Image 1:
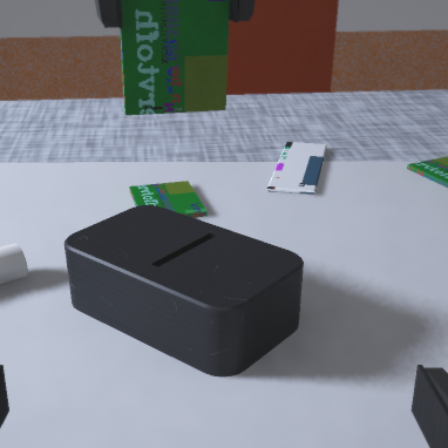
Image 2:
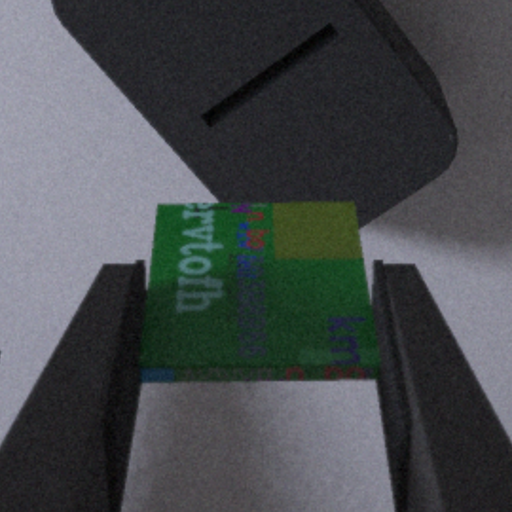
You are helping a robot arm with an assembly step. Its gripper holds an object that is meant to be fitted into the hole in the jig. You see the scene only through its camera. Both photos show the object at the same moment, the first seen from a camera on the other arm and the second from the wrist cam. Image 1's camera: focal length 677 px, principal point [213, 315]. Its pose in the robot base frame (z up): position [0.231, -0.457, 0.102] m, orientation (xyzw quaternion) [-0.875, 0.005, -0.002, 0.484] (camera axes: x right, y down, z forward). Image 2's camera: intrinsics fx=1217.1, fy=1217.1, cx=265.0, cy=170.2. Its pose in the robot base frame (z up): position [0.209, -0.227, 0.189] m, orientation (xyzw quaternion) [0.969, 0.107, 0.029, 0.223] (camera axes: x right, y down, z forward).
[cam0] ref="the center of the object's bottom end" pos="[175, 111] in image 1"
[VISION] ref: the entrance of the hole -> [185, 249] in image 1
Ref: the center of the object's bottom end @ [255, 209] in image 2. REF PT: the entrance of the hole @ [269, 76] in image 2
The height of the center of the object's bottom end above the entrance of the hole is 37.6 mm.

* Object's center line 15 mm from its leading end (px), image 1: [175, 45]
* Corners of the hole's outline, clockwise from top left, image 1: [150, 264], [210, 232], [217, 235], [157, 267]
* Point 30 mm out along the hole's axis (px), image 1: [182, 139]
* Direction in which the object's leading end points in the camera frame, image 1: [-0.02, 0.82, 0.57]
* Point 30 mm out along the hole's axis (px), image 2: [271, 163]
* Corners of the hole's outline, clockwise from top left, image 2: [199, 116], [330, 22], [340, 35], [210, 128]
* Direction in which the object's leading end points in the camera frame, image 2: [-0.02, -0.49, 0.87]
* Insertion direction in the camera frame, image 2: [-0.01, -0.44, 0.90]
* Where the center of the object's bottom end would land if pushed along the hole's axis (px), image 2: [255, 92]
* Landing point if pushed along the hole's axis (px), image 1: [180, 254]
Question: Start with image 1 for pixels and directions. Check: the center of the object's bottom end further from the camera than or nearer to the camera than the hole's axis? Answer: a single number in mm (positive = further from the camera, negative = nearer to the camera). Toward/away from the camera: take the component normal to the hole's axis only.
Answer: -2.8
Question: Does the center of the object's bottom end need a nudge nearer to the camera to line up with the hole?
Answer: No
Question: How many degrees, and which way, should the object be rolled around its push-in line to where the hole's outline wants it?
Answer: 38° counterclockwise.
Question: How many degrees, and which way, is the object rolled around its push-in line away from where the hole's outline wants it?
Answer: 38° clockwise.
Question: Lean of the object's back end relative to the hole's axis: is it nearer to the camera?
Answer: Yes
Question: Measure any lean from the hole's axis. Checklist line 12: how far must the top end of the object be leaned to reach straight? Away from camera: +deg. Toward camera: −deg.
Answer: 3°
